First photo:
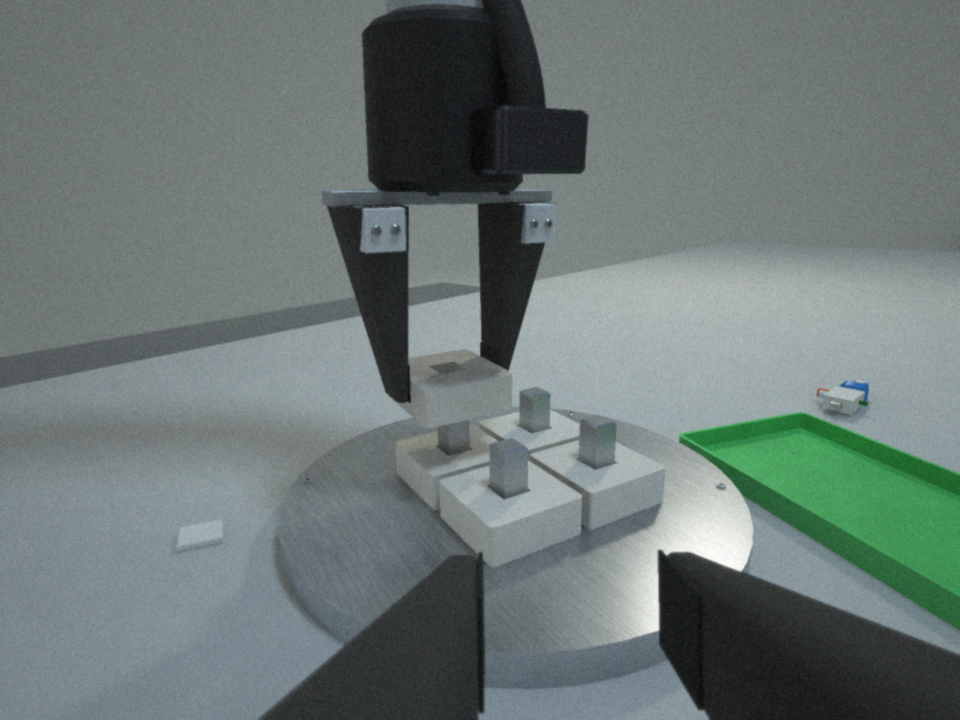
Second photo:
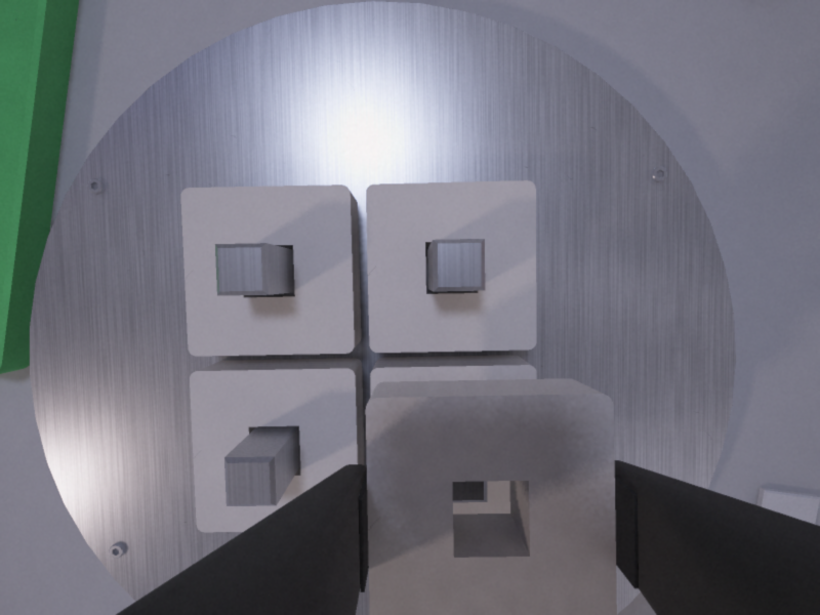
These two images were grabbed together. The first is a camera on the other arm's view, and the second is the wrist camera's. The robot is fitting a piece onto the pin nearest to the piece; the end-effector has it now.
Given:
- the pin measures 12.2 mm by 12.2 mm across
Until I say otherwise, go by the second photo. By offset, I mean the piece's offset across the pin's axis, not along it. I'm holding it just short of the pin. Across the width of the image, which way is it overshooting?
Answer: To the right.
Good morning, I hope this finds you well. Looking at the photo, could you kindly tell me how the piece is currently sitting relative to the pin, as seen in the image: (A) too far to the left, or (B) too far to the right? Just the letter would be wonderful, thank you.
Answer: B
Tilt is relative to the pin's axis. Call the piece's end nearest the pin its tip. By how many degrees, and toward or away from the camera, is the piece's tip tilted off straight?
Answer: 3 degrees, away from the camera.
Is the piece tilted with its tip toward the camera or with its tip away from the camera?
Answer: It's tilted 3° with its tip away from the camera.
